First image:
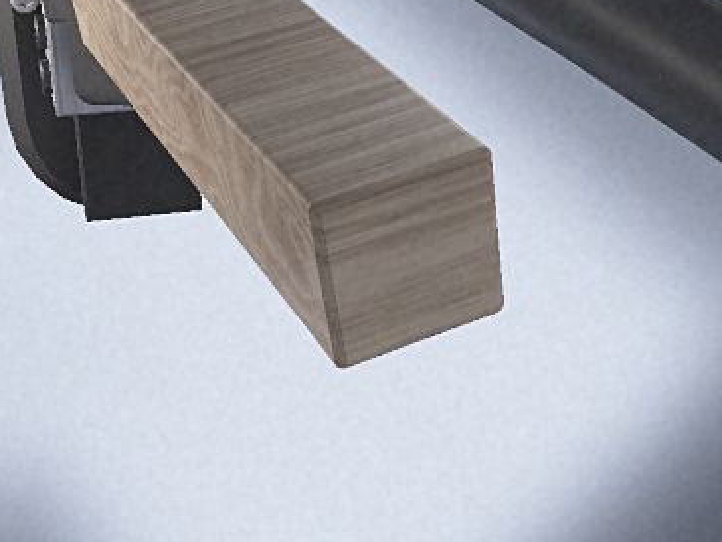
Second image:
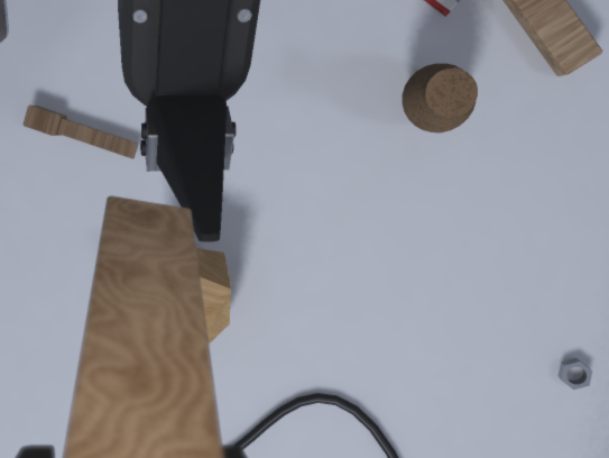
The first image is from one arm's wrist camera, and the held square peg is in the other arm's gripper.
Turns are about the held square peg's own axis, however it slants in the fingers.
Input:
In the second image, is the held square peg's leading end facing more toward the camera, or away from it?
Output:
away
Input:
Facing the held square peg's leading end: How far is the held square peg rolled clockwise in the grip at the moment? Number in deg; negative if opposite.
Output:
-9
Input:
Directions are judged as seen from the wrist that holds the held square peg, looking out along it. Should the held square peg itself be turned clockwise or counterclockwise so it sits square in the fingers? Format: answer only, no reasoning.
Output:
counterclockwise
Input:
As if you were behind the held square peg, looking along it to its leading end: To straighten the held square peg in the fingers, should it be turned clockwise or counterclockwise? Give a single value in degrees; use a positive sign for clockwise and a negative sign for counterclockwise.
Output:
-9
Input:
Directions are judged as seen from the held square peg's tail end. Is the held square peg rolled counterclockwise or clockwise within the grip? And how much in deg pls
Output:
clockwise, 9°
